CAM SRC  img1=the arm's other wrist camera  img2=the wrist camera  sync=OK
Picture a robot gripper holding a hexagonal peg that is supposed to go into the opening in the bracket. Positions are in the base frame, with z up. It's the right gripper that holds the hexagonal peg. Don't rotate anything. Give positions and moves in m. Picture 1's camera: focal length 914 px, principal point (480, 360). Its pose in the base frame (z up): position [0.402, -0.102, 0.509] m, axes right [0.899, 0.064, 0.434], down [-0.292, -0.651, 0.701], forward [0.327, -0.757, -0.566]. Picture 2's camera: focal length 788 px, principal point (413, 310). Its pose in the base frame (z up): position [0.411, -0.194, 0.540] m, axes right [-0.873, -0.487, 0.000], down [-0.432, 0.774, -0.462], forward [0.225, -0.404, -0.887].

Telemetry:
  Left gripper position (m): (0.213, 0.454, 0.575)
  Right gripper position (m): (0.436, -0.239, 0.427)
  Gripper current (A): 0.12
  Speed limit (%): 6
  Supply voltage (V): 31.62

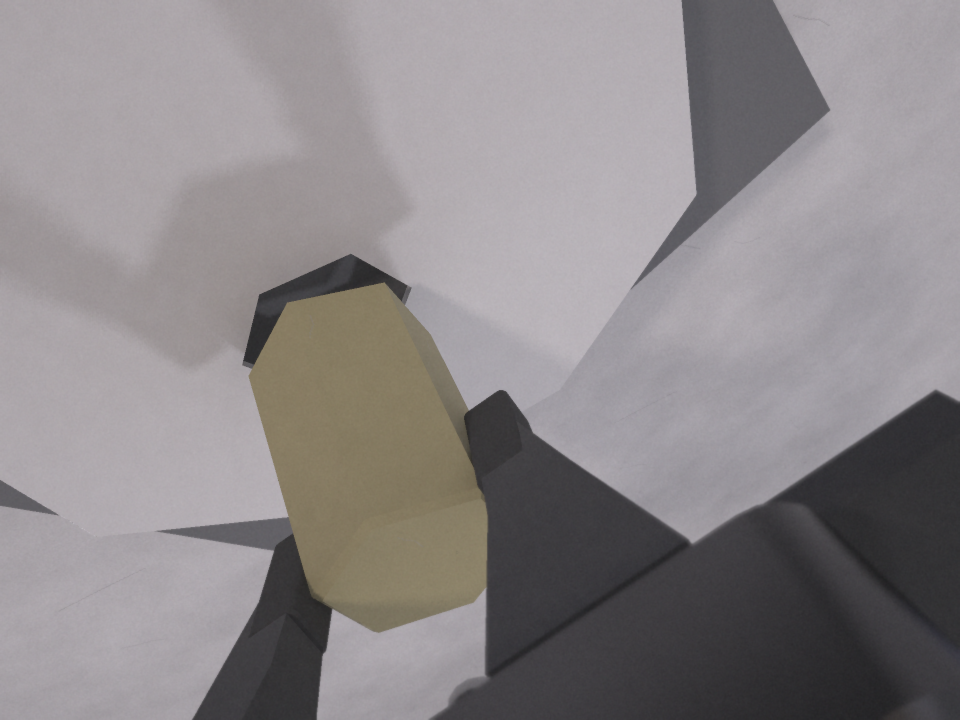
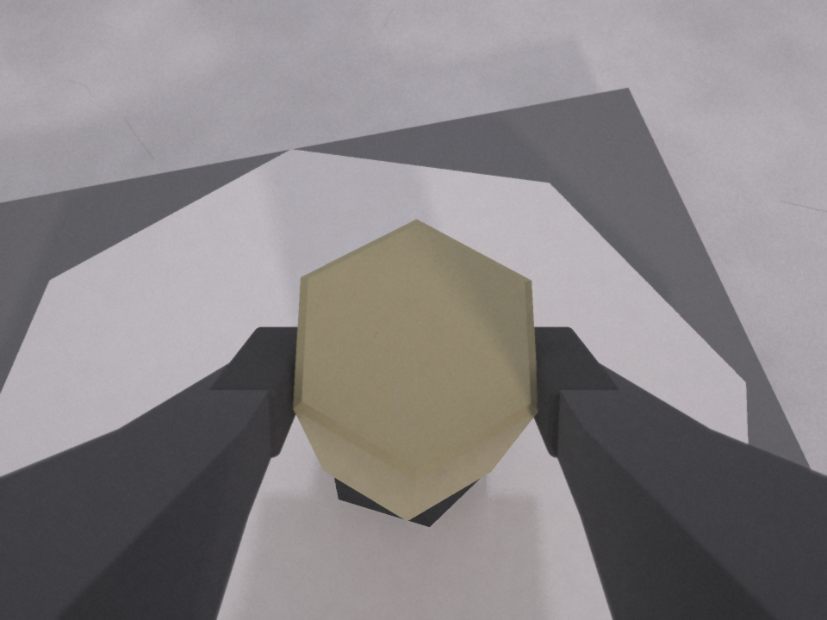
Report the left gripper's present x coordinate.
0.213

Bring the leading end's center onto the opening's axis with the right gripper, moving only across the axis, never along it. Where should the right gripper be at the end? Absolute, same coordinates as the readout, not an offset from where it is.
(0.436, -0.239, 0.427)

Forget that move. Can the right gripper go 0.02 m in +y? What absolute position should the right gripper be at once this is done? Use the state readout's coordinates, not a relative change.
(0.436, -0.219, 0.427)

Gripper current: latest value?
0.12 A
